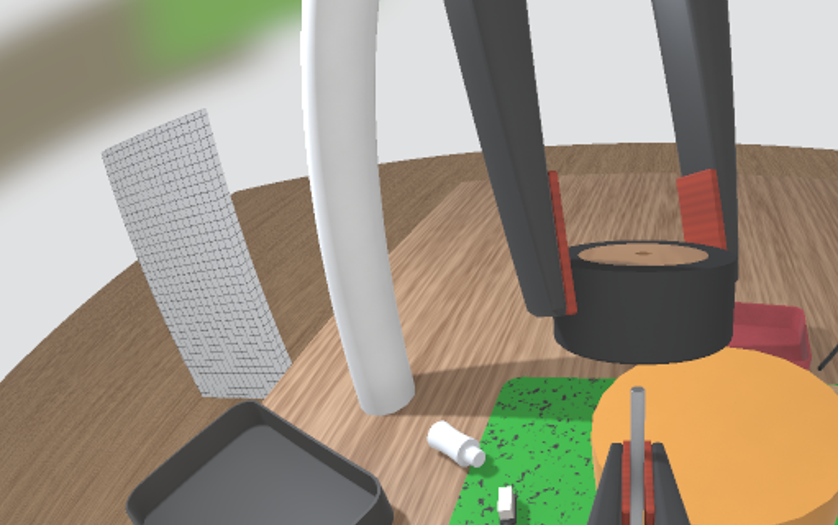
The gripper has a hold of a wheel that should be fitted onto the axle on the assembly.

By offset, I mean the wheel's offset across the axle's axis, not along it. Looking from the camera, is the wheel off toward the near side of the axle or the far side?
Far side

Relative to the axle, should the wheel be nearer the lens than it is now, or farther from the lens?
Nearer

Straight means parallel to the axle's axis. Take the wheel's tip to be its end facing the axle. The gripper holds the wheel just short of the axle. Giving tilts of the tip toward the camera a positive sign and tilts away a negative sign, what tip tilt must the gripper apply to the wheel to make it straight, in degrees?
-6°

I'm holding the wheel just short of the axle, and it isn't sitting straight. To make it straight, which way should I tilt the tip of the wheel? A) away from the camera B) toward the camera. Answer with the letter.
A

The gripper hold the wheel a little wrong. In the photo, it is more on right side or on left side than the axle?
Right side

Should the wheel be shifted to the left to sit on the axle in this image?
Yes
